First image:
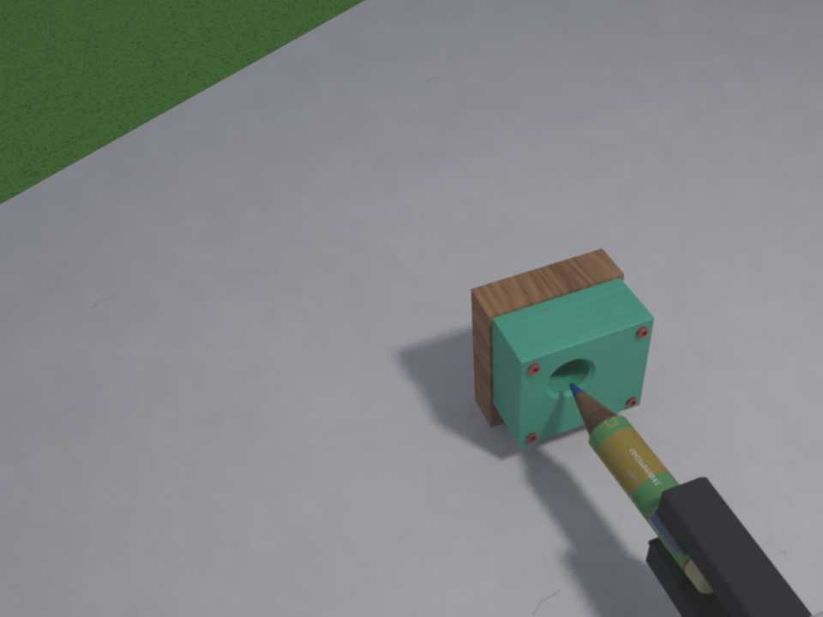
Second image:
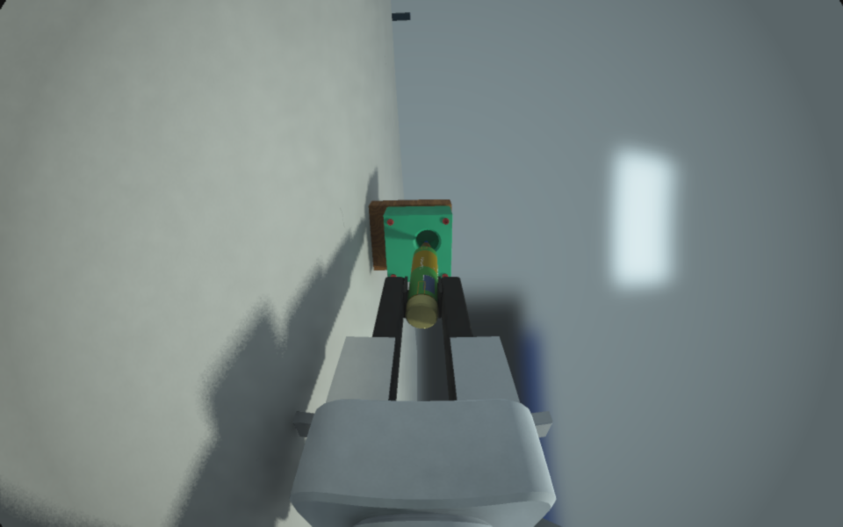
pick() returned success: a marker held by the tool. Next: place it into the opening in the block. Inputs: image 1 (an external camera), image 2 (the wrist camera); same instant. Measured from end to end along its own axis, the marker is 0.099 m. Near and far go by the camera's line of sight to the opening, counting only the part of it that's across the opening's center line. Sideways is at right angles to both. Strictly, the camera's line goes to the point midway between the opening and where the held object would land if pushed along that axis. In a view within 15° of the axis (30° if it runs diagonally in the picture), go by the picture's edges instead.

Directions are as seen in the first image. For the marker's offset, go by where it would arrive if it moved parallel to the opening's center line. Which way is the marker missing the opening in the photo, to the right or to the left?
It's missing it to the left.
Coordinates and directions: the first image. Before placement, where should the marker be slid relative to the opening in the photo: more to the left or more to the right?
It should be slid more to the right.
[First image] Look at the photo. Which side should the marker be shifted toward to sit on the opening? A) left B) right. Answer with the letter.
B
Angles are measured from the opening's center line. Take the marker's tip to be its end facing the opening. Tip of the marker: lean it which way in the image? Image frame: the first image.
Right
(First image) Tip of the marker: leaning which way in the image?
Left
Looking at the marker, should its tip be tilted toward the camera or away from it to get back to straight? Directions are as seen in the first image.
away
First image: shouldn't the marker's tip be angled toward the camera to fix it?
no
